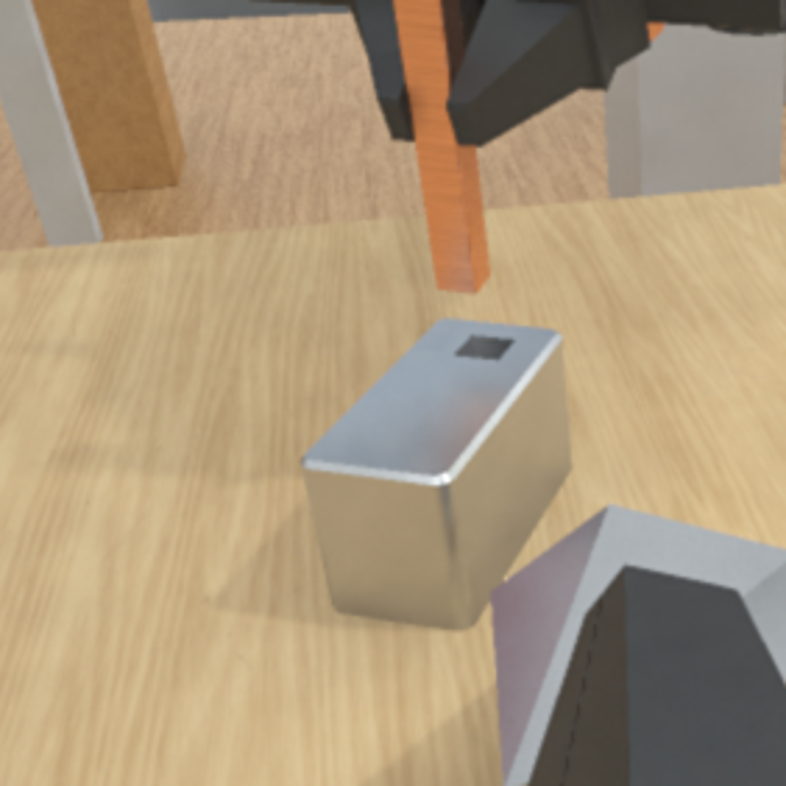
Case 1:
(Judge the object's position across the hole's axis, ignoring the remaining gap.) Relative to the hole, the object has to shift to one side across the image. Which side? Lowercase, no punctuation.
right
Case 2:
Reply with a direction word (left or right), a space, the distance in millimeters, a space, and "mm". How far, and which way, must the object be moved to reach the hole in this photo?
right 3.0 mm
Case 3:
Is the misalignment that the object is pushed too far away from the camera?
Yes
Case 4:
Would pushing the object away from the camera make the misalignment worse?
Yes
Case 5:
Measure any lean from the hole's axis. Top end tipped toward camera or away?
toward
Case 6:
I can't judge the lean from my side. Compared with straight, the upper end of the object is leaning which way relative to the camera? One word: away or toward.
toward
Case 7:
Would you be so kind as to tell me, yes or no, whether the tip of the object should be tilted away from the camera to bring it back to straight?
No
